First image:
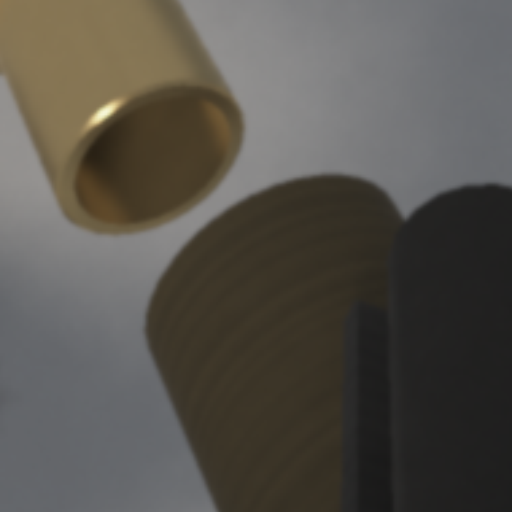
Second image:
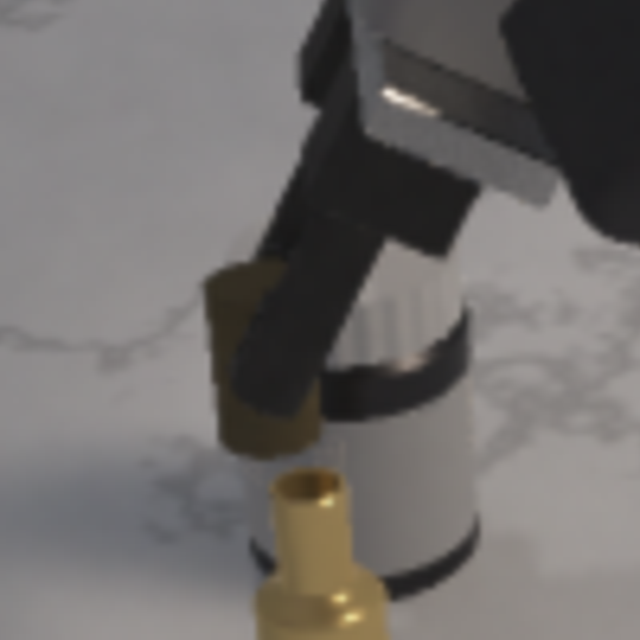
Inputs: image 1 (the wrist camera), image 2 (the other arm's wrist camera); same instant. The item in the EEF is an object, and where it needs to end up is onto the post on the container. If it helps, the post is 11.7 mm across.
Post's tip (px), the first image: x=153, y=161
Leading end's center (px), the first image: x=274, y=276
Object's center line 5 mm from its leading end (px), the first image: x=311, y=347
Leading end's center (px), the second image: x=271, y=436
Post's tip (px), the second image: x=307, y=484
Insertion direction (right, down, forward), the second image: [0.08, 0.94, 0.34]
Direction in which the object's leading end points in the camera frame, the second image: [0.08, 0.94, 0.33]
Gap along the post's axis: 8.4 mm
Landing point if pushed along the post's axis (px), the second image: x=276, y=484
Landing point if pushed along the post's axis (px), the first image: x=218, y=171

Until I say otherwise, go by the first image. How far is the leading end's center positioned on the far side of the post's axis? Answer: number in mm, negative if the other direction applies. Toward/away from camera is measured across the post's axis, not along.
3.8

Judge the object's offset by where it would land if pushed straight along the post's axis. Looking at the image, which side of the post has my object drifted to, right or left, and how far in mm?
Right, 3.0 mm

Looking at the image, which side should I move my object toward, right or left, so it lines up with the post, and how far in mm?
Left, 3.0 mm

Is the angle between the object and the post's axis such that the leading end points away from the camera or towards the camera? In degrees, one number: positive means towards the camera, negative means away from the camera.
0

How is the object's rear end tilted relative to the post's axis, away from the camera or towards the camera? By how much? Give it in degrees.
0 degrees
